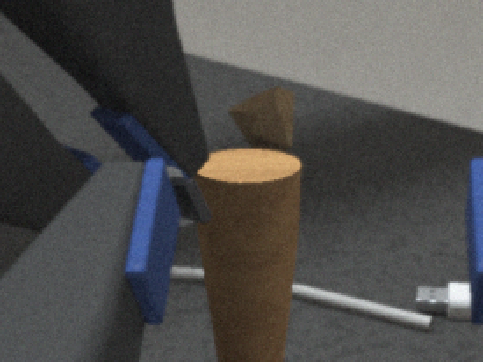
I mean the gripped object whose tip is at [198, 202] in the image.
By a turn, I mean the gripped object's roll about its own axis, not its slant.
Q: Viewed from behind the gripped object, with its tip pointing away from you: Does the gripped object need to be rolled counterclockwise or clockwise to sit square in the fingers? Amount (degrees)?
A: Clockwise, 19 degrees
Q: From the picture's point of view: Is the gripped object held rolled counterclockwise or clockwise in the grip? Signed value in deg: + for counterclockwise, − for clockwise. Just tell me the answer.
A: -19
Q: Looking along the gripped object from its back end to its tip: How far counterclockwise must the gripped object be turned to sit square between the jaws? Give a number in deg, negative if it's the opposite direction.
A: -19
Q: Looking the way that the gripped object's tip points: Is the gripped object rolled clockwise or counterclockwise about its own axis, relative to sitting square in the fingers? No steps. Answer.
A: Counterclockwise
